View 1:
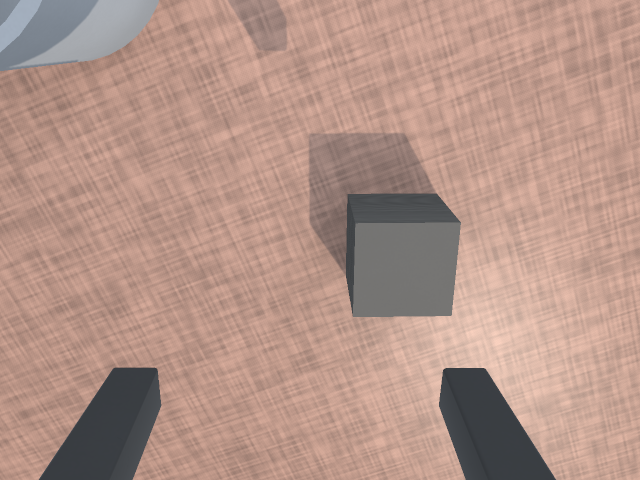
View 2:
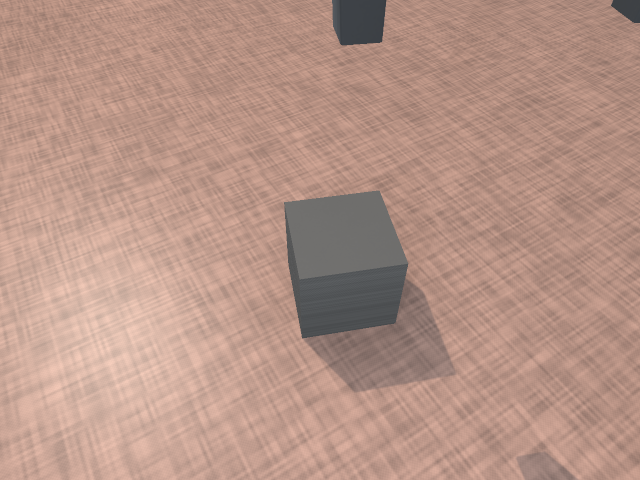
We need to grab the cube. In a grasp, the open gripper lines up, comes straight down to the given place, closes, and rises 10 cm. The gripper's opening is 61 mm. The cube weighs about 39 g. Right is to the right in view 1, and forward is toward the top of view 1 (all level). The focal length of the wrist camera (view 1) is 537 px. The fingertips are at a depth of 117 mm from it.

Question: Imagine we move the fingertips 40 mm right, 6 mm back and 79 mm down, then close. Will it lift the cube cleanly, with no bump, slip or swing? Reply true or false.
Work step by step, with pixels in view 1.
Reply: Open fingertips: [330, 264] and [499, 266]
Their height above the table: 26 mm
Way in: clear.
The fingers overlap it by 9 mm from their tips.
Width at the pads: 34 mm
Once gripped, the pads press on it head-on.
Weight: about 39 g
Center of mass: [397, 252], 2 mm horizontally from the middle of where it's gripped
The pads can hold that.
Answer: true

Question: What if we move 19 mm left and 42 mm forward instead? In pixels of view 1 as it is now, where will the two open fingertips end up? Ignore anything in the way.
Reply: [32, 200] and [358, 203]
